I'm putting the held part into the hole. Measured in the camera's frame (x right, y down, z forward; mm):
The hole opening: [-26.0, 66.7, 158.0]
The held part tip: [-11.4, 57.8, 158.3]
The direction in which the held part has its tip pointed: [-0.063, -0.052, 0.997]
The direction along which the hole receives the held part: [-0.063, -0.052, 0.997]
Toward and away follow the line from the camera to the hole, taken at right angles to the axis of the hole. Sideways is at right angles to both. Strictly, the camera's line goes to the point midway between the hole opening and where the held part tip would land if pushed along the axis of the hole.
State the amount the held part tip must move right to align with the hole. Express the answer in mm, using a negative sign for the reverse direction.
-13.5
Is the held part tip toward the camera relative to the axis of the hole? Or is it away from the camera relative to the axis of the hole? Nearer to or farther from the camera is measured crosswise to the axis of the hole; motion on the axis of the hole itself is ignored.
toward
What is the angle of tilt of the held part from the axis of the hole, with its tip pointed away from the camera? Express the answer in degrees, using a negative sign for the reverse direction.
0.0
